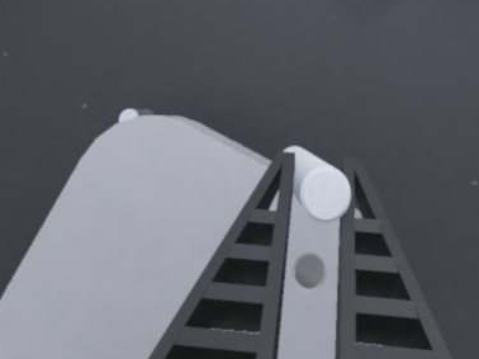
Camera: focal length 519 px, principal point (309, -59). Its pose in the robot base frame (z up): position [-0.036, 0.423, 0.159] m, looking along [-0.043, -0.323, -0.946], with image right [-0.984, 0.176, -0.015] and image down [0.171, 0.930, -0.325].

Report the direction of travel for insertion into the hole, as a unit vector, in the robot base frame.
[0.00, 0.00, -1.00]

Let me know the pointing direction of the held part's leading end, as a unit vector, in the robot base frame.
[0.14, -0.05, -0.99]

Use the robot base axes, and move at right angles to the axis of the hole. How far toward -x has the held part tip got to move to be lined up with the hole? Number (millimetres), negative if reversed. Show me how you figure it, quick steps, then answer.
Move to the right ≈ 2.6 mm, along [-0.98, 0.18, 0.00]
Move toward the bottom of the picture ≈ 25.6 mm, along [0.18, 0.98, 0.00]
x: 2.6 × -0.98 + 25.6 × 0.18 = 2.1 mm
Answer: -2.1

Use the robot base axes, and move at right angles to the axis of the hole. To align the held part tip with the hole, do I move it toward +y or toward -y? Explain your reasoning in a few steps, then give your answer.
Move to the right ≈ 2.6 mm, along [-0.98, 0.18, 0.00]
Move toward the bottom of the picture ≈ 25.6 mm, along [0.18, 0.98, 0.00]
y: 2.6 × 0.18 + 25.6 × 0.98 = 25.6 mm
Answer: +y

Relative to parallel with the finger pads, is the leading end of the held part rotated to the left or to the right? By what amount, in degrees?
Left, 9°

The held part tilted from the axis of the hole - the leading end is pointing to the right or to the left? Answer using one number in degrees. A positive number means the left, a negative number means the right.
8

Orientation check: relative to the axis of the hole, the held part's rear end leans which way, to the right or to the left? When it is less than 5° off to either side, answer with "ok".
Right

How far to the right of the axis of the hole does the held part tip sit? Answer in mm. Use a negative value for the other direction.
-2.6

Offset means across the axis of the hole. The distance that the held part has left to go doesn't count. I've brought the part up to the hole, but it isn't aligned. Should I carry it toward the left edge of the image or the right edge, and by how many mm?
The right edge, 2.6 mm

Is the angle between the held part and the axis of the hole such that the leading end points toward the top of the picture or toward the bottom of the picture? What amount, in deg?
Up, 1°

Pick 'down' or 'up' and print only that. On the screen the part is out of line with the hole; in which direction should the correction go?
down

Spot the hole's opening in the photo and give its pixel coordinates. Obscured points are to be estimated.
(309, 272)

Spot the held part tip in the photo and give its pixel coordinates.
(294, 164)

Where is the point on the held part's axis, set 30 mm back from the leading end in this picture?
(315, 184)

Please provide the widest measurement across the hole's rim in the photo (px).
35 px

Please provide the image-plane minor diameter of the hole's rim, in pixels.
30 px

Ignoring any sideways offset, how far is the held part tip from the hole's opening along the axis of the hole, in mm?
Can't tell exactly when looking along the axis: about 24 to 39 mm. A side view would settle it.

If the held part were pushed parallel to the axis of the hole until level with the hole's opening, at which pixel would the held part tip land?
(298, 155)
